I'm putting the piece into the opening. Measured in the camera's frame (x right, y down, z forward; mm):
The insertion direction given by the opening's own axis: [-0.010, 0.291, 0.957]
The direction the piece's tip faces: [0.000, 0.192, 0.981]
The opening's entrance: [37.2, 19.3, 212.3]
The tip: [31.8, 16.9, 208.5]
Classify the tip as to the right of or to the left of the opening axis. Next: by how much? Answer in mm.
Left, 5.4 mm

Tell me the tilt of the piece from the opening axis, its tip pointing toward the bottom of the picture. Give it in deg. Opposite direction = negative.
-6

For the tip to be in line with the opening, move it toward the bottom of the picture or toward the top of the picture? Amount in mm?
Down, 1.2 mm

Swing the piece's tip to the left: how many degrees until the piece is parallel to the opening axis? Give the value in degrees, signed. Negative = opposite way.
1
